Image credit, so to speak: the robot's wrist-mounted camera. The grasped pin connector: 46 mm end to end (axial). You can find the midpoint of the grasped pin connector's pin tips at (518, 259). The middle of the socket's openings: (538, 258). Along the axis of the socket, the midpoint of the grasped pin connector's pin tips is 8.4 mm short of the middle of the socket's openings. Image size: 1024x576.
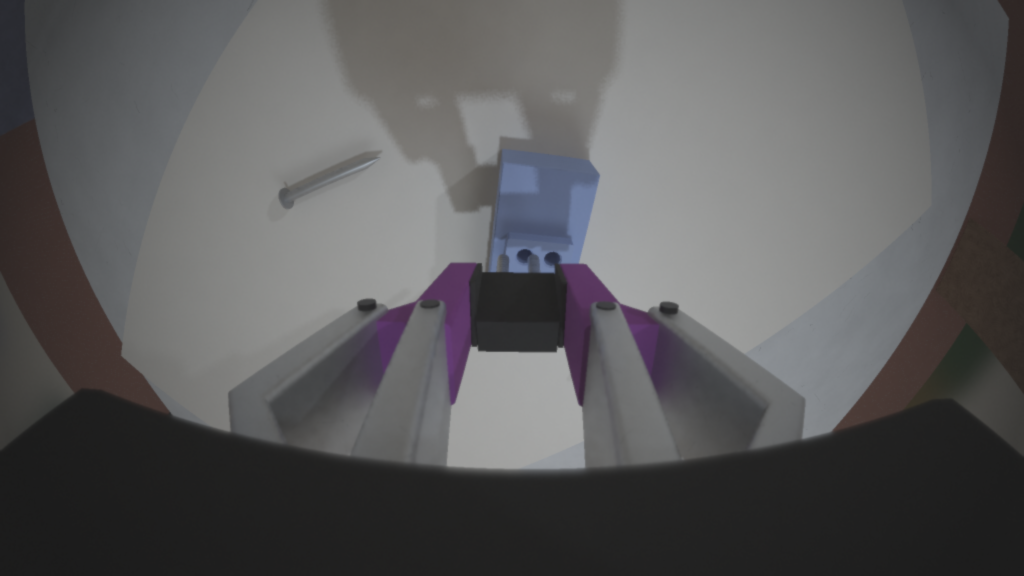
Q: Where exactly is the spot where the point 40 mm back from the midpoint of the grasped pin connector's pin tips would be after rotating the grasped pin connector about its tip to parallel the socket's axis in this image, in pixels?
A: (524, 325)

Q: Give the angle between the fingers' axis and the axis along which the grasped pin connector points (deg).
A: 18°

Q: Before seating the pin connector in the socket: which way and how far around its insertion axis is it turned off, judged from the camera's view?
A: counterclockwise 7°

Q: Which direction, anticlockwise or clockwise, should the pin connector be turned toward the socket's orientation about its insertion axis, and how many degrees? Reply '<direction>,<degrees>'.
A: clockwise,7

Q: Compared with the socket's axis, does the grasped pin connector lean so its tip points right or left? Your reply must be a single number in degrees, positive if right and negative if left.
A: 3

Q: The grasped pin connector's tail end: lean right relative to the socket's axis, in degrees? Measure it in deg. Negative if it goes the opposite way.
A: -3

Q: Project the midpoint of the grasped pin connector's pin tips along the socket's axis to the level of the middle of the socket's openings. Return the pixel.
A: (517, 248)

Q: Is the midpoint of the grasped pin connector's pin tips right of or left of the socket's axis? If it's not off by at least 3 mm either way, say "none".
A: left

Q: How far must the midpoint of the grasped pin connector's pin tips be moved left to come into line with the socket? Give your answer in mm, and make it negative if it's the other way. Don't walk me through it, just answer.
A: -8.3

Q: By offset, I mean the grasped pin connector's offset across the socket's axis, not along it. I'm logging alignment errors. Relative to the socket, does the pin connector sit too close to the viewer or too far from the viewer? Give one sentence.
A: It sits too close to the viewer.

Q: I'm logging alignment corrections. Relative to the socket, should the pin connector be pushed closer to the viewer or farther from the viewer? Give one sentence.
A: It should be pushed farther from the viewer.
